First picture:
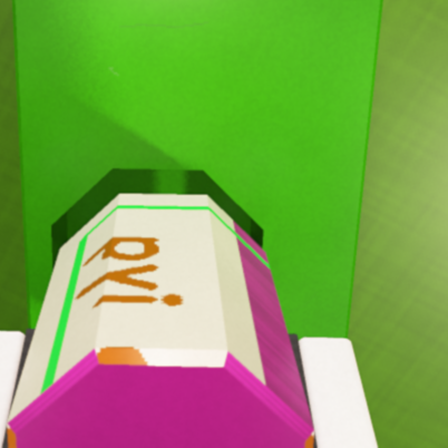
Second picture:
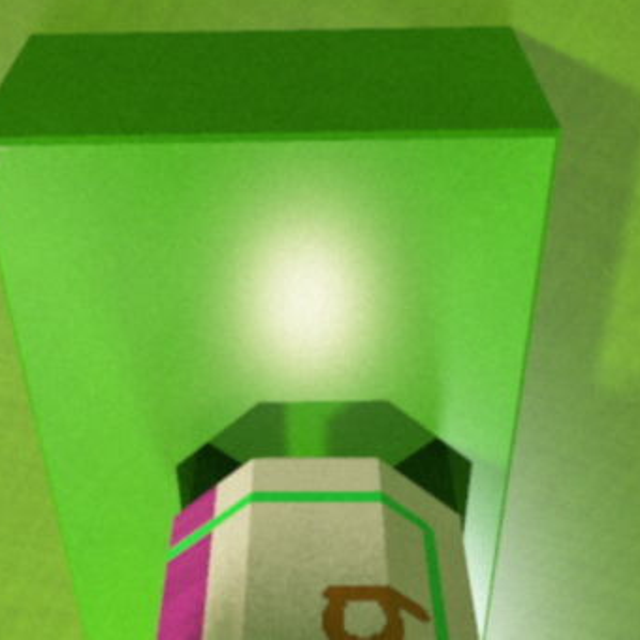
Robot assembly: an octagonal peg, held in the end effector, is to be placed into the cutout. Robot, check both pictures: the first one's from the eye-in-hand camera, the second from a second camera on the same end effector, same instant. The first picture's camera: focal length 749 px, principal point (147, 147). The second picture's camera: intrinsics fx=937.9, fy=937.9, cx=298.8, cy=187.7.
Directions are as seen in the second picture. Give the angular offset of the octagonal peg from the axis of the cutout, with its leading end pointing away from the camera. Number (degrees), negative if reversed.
0

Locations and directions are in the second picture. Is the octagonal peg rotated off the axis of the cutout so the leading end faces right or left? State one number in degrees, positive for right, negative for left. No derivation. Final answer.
0
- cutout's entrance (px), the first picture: (156, 267)
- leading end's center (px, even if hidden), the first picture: (162, 284)
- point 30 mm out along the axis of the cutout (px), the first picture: (151, 367)
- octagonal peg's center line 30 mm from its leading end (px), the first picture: (160, 395)
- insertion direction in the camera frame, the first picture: [0.03, -0.32, 0.95]
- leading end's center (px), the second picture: (316, 545)
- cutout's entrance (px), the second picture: (324, 505)
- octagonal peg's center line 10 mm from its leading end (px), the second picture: (317, 620)
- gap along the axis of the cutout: 6.2 mm
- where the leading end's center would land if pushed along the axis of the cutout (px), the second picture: (315, 505)
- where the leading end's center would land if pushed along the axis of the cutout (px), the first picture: (162, 267)

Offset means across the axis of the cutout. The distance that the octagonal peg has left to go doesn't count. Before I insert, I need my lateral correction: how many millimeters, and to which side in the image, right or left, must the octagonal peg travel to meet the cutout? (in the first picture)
1.1 mm, left

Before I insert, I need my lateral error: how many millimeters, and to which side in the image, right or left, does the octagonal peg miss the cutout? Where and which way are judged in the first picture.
1.1 mm, right
